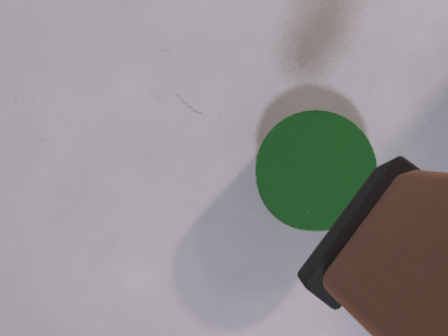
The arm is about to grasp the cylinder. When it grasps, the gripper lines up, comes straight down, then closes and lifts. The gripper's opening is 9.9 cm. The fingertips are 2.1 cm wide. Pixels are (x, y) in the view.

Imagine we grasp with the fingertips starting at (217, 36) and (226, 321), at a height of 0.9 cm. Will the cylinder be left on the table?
Yes.
